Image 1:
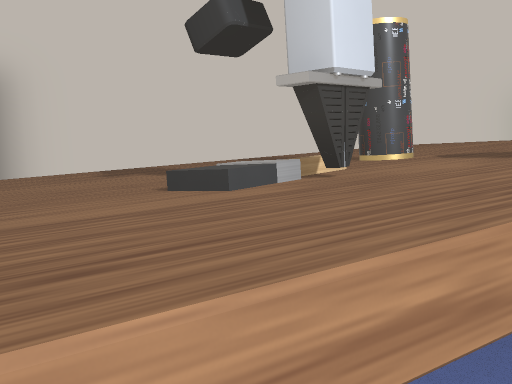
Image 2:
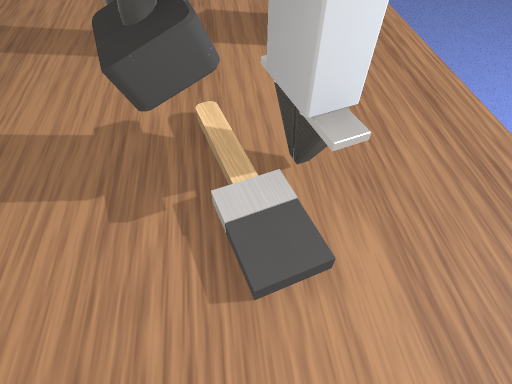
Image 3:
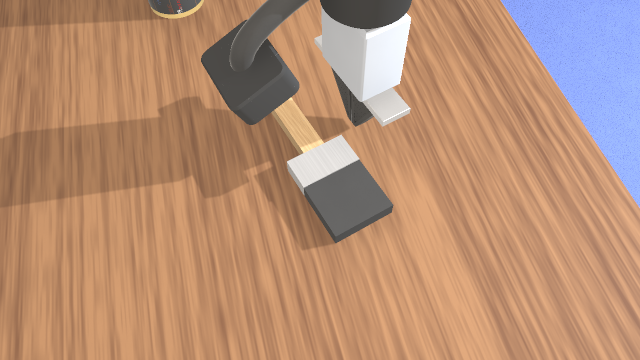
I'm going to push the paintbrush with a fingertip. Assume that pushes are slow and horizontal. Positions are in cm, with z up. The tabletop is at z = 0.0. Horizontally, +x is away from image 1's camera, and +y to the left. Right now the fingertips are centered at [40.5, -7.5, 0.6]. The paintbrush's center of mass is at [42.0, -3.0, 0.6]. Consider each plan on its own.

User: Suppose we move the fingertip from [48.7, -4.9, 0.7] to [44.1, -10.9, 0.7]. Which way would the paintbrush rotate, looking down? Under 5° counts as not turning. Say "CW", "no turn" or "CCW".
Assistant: CW

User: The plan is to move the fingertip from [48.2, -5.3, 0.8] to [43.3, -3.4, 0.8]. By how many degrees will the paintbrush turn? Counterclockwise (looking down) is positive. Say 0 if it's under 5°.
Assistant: -7

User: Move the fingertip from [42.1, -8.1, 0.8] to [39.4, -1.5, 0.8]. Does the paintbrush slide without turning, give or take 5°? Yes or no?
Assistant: No

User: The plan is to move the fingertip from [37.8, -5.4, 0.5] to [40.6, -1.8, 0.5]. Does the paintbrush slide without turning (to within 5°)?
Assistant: No

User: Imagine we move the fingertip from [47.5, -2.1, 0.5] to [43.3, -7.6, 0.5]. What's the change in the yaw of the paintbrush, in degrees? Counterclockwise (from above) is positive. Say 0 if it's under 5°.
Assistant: -30
